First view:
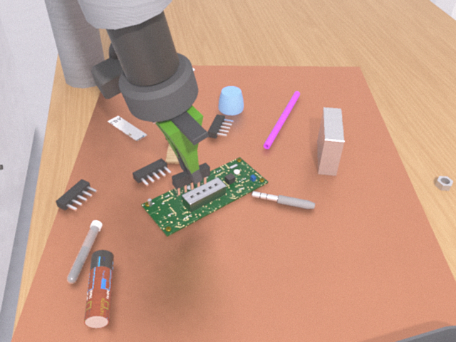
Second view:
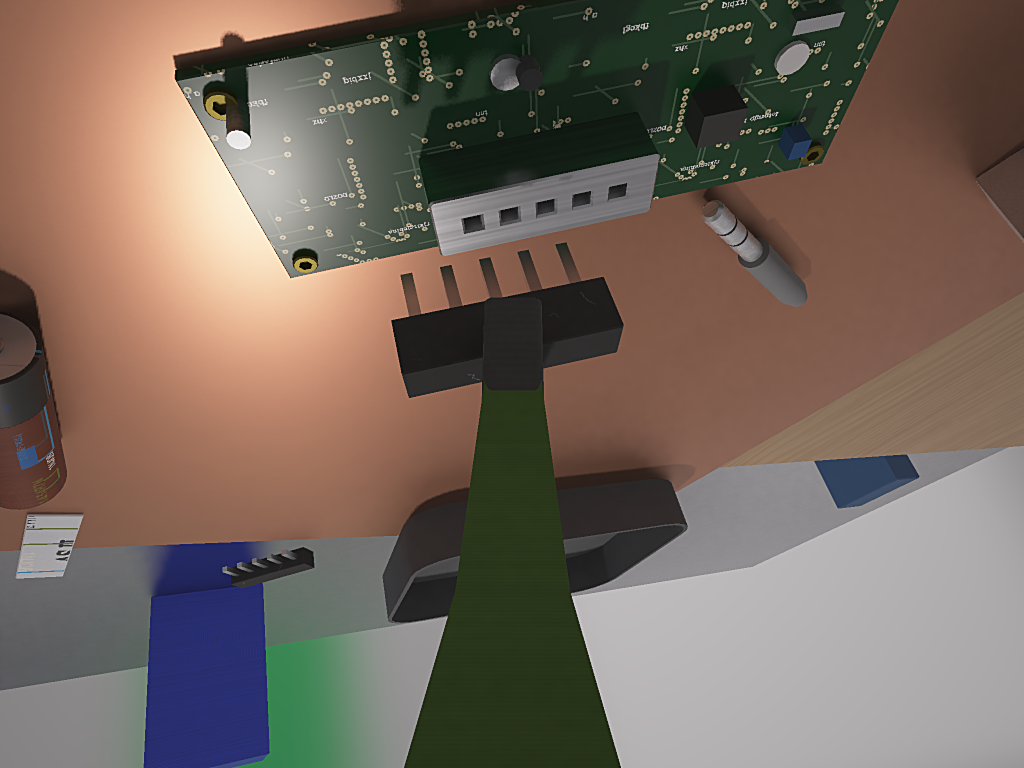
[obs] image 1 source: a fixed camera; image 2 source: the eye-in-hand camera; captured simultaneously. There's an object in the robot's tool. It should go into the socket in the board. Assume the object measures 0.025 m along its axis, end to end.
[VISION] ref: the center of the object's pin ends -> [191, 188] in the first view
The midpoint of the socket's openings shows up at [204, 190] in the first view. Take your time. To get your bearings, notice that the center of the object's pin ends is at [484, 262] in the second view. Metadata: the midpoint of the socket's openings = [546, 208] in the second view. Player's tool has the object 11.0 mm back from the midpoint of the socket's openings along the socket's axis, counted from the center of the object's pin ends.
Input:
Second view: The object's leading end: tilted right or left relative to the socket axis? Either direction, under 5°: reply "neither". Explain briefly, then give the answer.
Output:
Leading end at [484, 262]
10 mm back along its center line: [496, 300]
If it were straight, that would be at [495, 300]
The difference has a component of 1.2 px right
At about 5.1 px/mm, that's 1.2 / 5.1 = 0.2 mm
Its back end leans asin(0.2 / 10) = 1° that way, so its leading end points left
Final answer: neither
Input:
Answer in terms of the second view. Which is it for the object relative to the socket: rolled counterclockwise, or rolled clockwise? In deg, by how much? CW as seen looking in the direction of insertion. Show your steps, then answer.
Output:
Across its leading end, its midline runs from [401, 278] to [565, 246]
Matched to the socket, that would run from [402, 281] to [566, 242]
So it's rolled about 3° clockwise
Final answer: 3° clockwise
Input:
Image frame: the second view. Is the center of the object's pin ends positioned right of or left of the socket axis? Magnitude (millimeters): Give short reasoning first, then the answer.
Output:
Leading end at [484, 262], socket at [546, 208]
Gap along the axis ≈ 11.0 mm
Pushed straight in, it lands at [474, 222]
Its miss has a component of 73.4 px left
Scale that way ≈ 4.72 px/mm
Offset = 73.4 / 4.72 = 15.6 mm
Final answer: 15.6 mm left
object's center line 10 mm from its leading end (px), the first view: [191, 181]
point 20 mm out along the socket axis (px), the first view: [204, 177]
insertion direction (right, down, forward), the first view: [-0.02, 0.74, 0.67]
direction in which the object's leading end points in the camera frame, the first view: [-0.03, 0.75, 0.66]
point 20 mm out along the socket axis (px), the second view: [571, 280]
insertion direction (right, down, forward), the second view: [-0.23, -0.85, 0.48]
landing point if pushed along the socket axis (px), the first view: [192, 196]
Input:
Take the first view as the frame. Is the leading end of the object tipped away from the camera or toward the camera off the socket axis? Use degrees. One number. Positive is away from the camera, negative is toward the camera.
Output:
-1
